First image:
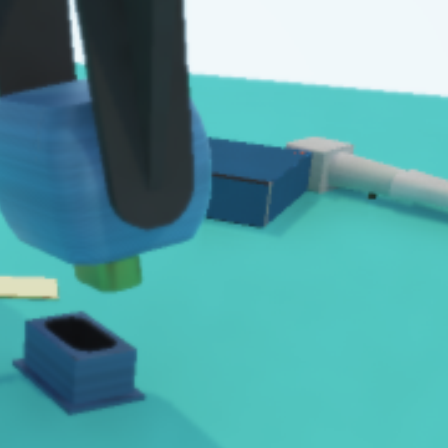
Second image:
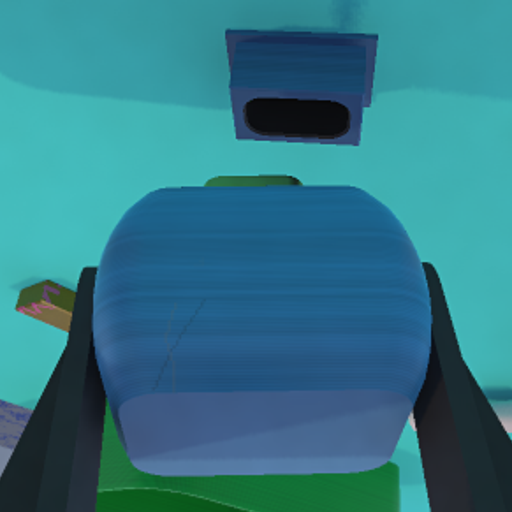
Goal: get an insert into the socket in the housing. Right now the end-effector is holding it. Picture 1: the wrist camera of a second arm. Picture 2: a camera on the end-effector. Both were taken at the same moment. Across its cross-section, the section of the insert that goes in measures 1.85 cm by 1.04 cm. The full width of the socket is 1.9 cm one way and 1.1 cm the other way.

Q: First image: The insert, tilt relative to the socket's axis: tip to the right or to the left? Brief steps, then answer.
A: Tip at (108, 280)
30 mm back along its center line: (91, 150)
If it were straight, that would be at (118, 151)
The difference has a component of 26.9 px to the left
At about 4.65 px/mm, that's 26.9 / 4.65 = 5.8 mm
Its rear end leans asin(5.8 / 30) = 11° that way, so its tip points to the right
Answer: right
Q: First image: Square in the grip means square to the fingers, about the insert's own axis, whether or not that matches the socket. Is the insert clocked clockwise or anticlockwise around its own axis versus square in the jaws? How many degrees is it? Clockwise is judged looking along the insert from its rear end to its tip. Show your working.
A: Across its tip, its midline runs from (88, 286) to (128, 275)
Square in the fingers, that would run from (88, 286) to (128, 275)
So it's rolled about 0°
Answer: 0°
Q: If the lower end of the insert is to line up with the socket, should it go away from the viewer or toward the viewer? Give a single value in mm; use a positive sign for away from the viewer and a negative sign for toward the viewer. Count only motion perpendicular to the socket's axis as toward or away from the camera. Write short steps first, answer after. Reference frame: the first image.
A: The first image: tip at (108, 280), socket at (79, 333)
The second image: tip at (252, 193), socket at (296, 118)
Let g be the gap along the axis, d the offset away from the first image's camera, and s the offset to the right in the first image
s ≈ 5.7 mm
In the first image it looks 12.3 mm out along the axis: 0.92 g + 0.4 d - 0.01 s = 12.3
In the second image it looks -6.5 mm across the axis (right is positive): 0.88 d - 0.48 s = -6.5
Solving: g = 15.3 mm, d = -4.3 mm
Answer: 4.3
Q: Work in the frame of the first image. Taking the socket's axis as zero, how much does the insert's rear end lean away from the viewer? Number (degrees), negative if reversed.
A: 3
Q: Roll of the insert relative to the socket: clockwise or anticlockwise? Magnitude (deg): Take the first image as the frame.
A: clockwise, 5°
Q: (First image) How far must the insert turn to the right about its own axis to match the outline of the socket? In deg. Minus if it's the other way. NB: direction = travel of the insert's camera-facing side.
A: 5
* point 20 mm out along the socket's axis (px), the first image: (85, 253)
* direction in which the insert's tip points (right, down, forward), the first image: [0.17, 0.95, 0.27]
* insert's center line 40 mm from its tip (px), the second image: (262, 413)
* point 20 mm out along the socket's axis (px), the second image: (287, 211)
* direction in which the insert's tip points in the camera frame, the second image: [-0.02, -0.72, 0.69]
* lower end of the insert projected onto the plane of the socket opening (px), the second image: (261, 125)
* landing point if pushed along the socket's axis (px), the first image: (104, 342)
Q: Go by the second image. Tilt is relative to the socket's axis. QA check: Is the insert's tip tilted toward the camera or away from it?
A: The tip is tilted 9° away from the camera.
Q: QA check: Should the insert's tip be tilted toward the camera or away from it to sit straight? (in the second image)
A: The tip should be tilted 9° toward the camera.
